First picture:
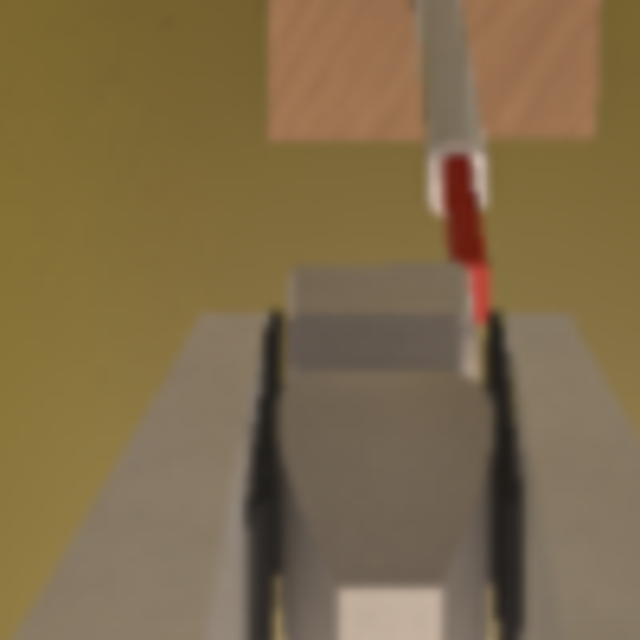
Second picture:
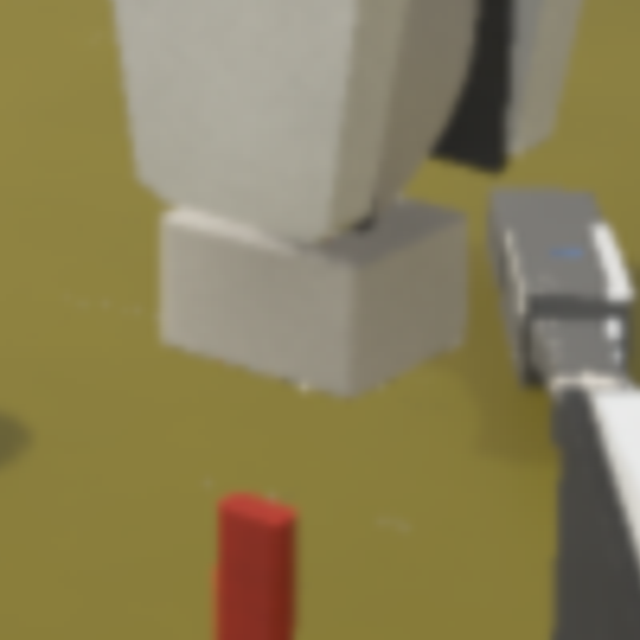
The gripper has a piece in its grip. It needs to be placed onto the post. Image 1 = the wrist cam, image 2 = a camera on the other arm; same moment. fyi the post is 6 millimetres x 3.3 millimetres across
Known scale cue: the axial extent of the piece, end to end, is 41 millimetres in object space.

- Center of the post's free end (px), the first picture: (471,294)
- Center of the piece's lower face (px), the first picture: (379,358)
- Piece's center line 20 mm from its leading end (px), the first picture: (383,475)
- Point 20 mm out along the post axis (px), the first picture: (483,396)
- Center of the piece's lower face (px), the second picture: (314,342)
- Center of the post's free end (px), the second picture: (258,507)
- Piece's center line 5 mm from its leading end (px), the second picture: (314,278)
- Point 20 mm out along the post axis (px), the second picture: (264,249)
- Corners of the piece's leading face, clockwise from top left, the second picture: (156,343), (278,286), (471,340), (352,402)
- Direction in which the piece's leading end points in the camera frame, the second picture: [0.00, 0.96, 0.28]
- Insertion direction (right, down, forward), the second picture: [-0.01, 0.96, 0.27]
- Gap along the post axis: 10.1 mm
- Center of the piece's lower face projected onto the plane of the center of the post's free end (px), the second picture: (310,467)
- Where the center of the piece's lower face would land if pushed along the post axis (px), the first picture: (378,308)

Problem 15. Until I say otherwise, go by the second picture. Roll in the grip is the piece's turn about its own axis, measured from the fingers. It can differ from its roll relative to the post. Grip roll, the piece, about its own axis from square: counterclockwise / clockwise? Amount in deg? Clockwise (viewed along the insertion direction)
0°

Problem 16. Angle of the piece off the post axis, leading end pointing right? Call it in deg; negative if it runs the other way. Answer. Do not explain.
+1

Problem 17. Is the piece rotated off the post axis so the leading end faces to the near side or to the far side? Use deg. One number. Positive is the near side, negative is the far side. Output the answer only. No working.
0

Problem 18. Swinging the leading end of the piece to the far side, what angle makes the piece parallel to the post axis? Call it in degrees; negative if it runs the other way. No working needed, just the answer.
0

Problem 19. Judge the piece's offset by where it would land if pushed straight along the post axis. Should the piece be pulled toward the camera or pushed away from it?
pulled

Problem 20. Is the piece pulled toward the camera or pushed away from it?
pushed

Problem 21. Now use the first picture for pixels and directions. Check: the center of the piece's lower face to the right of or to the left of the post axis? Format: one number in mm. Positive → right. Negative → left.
-8.4

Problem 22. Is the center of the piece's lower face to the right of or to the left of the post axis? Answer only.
Left
